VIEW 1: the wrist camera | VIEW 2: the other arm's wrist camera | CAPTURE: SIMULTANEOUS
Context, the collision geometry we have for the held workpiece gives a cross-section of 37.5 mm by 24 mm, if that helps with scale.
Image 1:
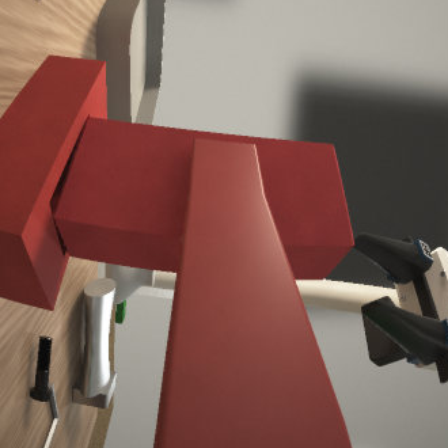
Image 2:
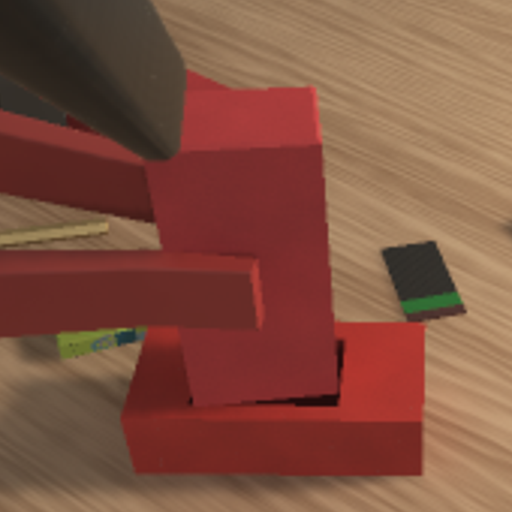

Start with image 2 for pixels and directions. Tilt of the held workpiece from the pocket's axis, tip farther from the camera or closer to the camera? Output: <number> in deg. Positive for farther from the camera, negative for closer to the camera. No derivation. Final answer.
0
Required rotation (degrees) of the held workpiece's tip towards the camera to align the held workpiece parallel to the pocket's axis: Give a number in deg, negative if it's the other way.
0
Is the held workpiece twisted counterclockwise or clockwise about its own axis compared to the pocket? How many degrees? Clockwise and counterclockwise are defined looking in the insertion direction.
8 degrees counterclockwise
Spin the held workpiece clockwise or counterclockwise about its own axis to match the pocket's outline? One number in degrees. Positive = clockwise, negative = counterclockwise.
8
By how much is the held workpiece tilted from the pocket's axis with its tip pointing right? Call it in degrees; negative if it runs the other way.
0
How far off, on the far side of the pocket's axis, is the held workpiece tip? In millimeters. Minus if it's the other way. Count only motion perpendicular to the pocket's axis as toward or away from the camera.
-0.2
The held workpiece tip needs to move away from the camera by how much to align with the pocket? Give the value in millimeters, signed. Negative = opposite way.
0.2
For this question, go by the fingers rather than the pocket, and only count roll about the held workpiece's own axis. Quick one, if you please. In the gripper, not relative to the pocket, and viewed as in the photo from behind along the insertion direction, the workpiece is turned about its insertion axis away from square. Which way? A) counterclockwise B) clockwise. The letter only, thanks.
A
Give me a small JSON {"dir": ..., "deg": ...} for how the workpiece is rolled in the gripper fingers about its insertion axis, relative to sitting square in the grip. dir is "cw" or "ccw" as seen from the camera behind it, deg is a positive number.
{"dir": "ccw", "deg": 15}
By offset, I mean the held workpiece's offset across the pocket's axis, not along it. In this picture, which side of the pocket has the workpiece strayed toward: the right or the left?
It has strayed toward the left.
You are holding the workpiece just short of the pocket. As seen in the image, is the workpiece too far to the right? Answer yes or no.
No
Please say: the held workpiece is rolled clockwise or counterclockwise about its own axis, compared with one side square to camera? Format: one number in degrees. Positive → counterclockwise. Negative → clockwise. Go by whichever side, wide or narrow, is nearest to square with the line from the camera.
-4
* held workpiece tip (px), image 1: (75, 185)
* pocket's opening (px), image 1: (75, 183)
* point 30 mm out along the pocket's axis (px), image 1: (171, 197)
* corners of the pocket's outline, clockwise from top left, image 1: (89, 113), (93, 169), (64, 257), (49, 202)
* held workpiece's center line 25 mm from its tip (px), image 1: (155, 197)
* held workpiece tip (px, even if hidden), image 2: (266, 370)
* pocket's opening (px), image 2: (269, 370)
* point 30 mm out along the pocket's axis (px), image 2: (259, 287)
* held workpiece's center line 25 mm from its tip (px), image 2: (257, 302)
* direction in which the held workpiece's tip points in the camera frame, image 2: [-0.07, 0.74, 0.67]
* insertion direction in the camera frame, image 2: [-0.07, 0.74, 0.67]
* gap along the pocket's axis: 0.3 mm
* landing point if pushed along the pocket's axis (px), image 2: (266, 371)
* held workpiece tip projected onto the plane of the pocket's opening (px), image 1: (74, 185)
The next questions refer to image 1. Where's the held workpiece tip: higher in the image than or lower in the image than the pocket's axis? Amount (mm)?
0.8 mm lower
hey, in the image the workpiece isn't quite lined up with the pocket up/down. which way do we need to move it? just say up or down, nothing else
up
